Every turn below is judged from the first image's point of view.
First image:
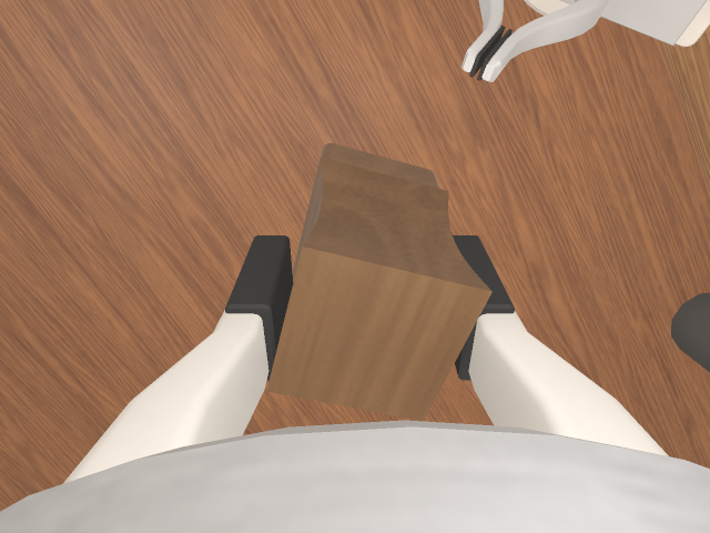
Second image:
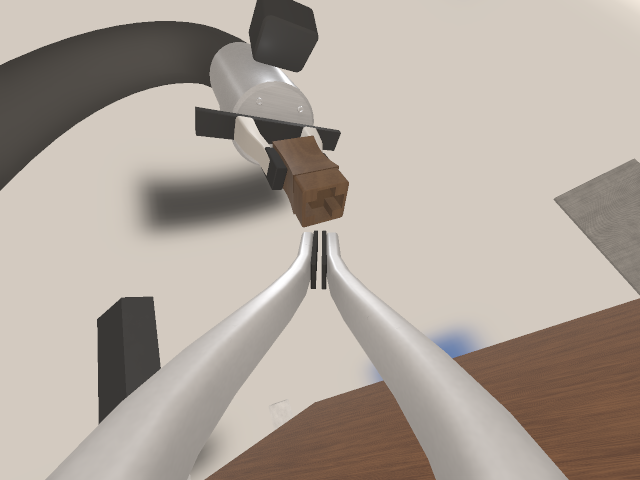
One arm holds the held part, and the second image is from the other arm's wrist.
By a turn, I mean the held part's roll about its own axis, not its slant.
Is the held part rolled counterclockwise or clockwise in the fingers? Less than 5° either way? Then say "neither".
Clockwise
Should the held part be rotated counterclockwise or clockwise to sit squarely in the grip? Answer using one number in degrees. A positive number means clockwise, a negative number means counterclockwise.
-15.4
